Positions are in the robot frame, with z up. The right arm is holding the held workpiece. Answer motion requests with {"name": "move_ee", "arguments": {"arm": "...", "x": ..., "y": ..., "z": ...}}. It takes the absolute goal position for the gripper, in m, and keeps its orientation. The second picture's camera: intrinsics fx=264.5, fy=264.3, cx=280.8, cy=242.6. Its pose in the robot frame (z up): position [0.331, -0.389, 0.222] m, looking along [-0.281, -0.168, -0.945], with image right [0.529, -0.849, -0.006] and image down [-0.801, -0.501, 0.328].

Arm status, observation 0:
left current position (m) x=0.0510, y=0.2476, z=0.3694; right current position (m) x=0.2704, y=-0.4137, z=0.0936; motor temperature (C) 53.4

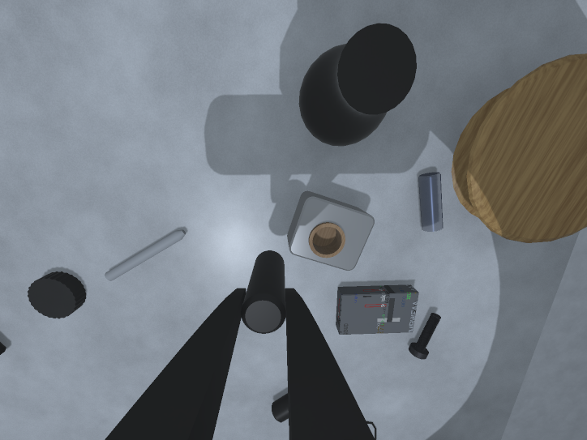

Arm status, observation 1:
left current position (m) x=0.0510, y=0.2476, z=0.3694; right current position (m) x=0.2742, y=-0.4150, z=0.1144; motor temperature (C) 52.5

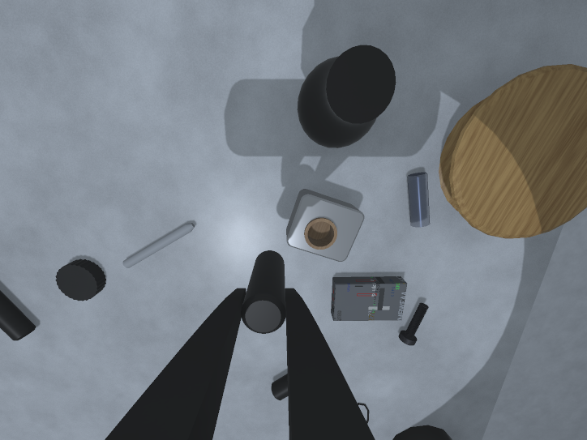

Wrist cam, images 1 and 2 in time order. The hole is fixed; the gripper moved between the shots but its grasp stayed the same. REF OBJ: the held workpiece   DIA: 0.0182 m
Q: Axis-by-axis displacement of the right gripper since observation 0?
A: x=0.0038, y=-0.0013, z=0.0208

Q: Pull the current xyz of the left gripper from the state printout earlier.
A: x=0.0510, y=0.2476, z=0.3694
